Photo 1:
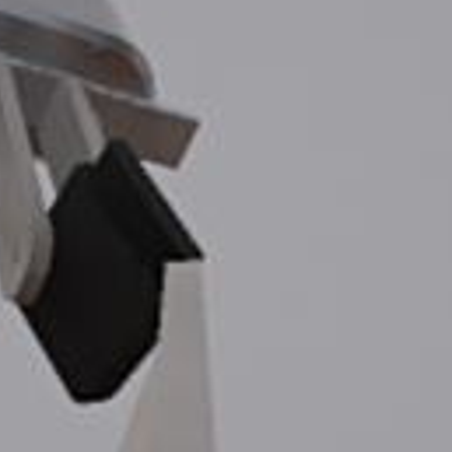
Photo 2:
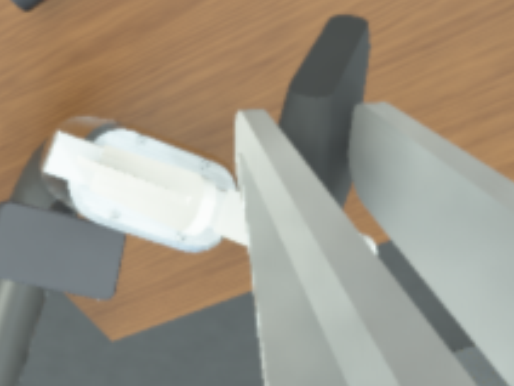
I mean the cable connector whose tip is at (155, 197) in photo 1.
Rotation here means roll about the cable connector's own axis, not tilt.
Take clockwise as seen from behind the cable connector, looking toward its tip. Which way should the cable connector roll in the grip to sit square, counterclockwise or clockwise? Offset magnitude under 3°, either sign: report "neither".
Counterclockwise
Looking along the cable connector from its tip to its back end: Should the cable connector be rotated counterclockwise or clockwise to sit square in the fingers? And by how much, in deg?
Clockwise, 28°
